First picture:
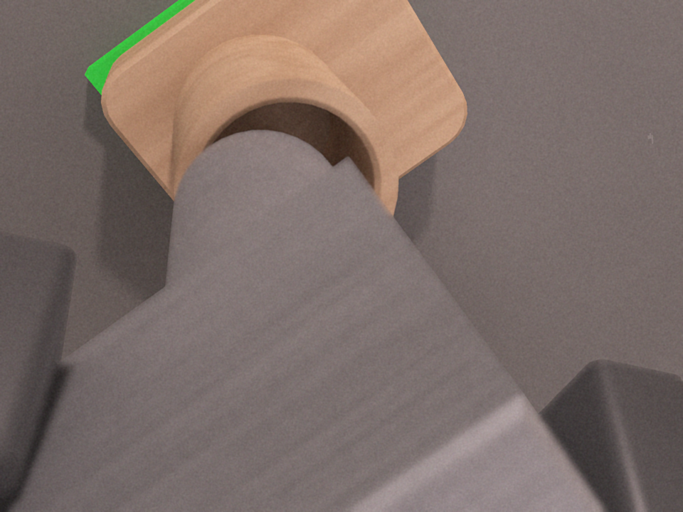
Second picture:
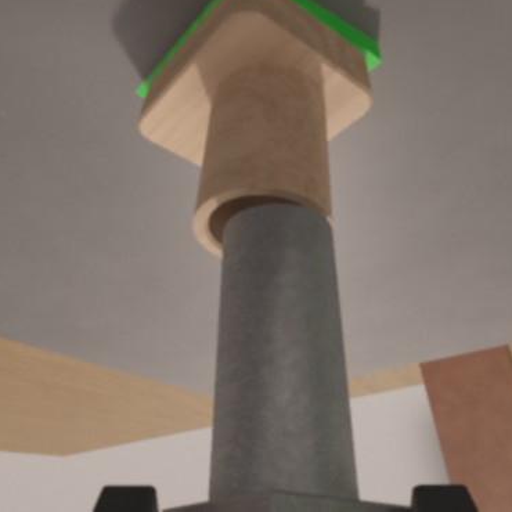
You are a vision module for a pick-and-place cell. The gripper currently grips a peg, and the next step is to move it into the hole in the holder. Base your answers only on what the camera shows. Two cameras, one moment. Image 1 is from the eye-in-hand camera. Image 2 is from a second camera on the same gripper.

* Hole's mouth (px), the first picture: [289, 191]
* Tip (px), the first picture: [260, 215]
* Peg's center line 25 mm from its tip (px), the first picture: [276, 279]
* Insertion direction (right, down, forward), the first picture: [-0.18, -0.39, 0.90]
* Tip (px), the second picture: [277, 234]
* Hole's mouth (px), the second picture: [262, 230]
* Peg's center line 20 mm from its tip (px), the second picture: [279, 320]
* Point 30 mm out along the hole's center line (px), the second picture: [256, 359]
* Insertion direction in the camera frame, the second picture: [0.04, -0.72, 0.69]
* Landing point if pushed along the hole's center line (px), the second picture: [278, 222]
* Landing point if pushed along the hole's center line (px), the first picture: [258, 208]

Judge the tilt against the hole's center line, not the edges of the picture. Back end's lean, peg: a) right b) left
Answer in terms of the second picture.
a

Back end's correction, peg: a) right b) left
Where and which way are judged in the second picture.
b

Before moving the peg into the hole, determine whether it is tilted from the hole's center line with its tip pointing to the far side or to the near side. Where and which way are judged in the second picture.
Near side

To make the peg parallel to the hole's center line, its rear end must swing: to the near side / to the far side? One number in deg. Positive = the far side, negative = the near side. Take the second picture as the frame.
-2.4

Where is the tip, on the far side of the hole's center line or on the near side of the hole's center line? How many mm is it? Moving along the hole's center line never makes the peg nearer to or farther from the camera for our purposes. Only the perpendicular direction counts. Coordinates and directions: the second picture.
Near side, 4 mm

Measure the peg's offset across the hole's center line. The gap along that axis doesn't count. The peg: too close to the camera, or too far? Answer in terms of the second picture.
Too close

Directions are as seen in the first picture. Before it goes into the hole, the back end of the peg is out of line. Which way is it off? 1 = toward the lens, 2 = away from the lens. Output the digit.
1
